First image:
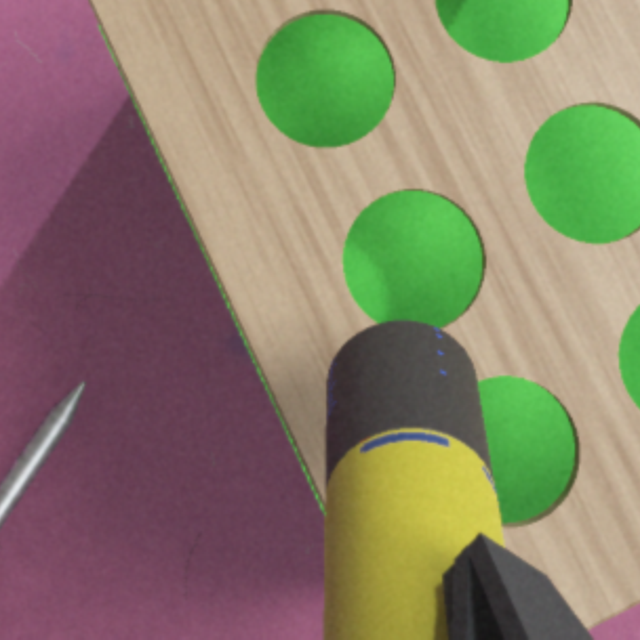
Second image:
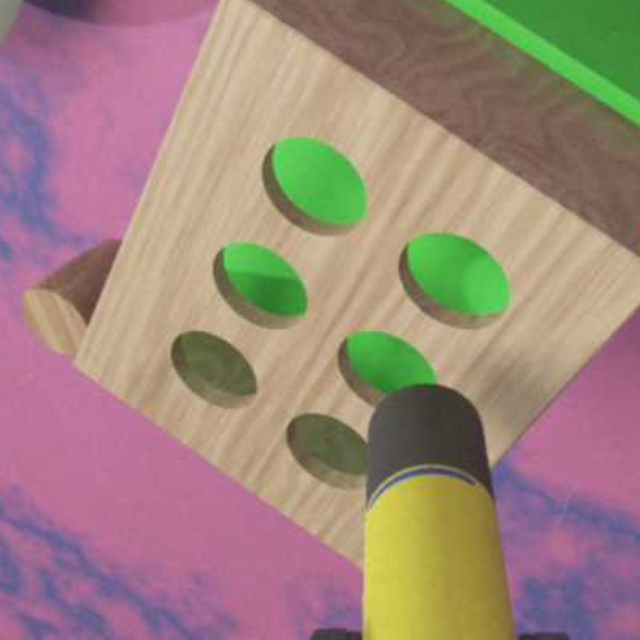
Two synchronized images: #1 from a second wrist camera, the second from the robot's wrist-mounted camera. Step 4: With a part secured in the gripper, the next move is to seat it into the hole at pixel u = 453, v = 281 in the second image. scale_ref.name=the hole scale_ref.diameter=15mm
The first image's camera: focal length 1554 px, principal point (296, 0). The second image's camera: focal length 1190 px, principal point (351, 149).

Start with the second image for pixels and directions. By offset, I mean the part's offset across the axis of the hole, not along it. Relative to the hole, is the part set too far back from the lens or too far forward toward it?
Too far back from the lens, 12 mm.
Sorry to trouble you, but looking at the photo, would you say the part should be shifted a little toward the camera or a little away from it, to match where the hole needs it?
toward
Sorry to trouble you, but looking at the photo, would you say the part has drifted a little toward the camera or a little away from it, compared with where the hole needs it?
away
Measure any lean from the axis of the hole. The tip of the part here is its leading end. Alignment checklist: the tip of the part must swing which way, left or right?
right
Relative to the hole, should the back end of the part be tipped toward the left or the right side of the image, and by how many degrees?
Toward the left side, 16 degrees
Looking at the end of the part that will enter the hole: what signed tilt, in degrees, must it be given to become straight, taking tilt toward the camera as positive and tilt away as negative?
24°
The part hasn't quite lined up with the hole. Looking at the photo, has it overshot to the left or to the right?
It has overshot to the right.
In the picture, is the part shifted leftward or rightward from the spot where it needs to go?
It's shifted rightward.
